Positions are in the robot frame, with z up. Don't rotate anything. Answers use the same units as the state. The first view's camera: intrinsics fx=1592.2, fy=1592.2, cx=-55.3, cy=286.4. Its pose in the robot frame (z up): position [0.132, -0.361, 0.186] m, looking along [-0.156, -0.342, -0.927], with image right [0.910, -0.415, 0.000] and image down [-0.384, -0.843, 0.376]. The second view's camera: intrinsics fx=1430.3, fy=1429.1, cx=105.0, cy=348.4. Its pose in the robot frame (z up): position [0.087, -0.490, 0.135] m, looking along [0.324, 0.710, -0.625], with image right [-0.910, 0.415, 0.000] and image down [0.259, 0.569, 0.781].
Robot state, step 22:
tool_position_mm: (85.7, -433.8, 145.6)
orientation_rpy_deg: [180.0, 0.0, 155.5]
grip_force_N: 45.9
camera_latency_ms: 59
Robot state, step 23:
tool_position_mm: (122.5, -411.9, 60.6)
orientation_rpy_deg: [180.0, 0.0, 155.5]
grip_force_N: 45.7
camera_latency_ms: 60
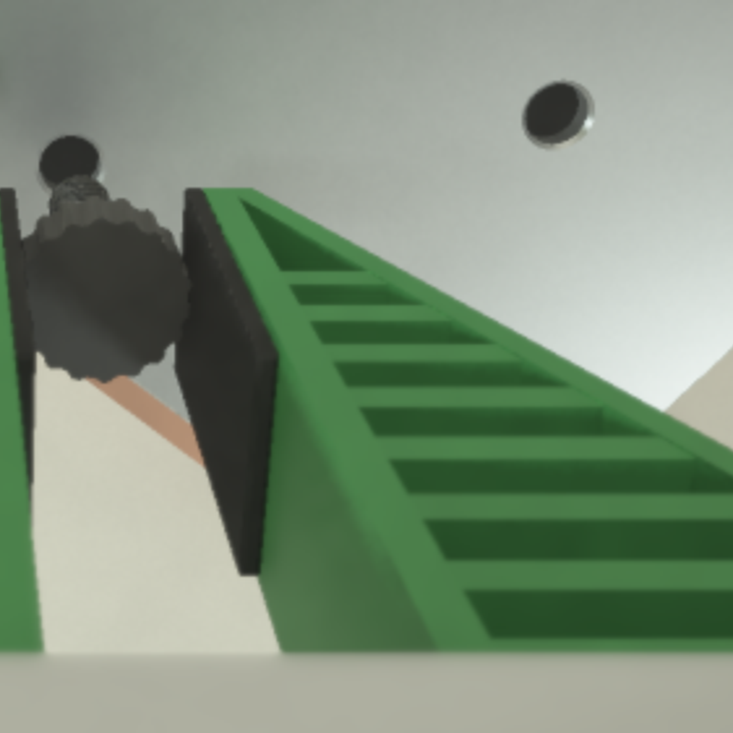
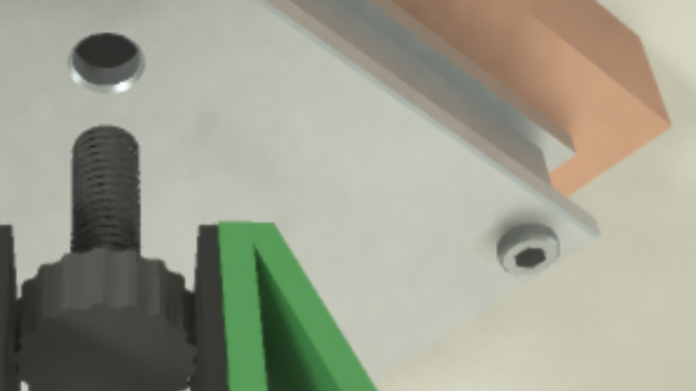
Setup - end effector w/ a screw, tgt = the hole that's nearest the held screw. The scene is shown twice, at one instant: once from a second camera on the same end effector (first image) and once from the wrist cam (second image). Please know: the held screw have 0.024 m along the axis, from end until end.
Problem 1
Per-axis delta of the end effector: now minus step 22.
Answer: (36.8, 21.9, -85.0)
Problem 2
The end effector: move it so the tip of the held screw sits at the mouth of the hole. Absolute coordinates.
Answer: (122.5, -411.8, 49.2)
